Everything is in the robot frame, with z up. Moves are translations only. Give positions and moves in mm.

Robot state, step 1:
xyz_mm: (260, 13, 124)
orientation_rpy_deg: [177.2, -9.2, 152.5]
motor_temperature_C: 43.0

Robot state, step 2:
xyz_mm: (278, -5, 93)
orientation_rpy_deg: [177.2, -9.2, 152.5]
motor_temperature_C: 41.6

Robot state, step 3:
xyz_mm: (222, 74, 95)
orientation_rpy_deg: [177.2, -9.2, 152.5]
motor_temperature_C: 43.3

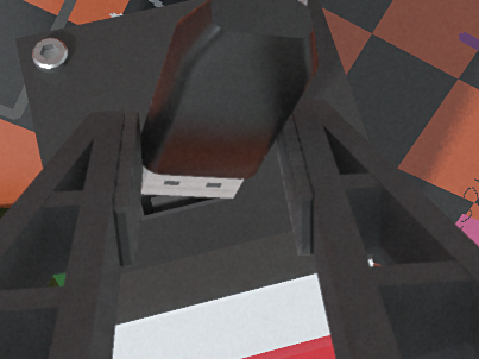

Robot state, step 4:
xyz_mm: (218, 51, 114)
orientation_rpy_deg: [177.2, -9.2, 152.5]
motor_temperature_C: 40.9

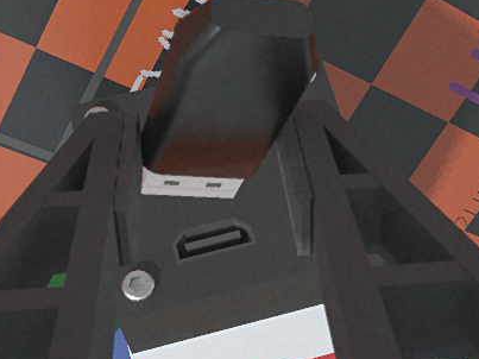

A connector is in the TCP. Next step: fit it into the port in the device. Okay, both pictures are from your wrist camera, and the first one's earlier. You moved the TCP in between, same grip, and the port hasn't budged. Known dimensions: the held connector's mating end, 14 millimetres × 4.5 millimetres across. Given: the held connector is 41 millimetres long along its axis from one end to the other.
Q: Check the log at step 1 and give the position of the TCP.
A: (260, 13, 124)
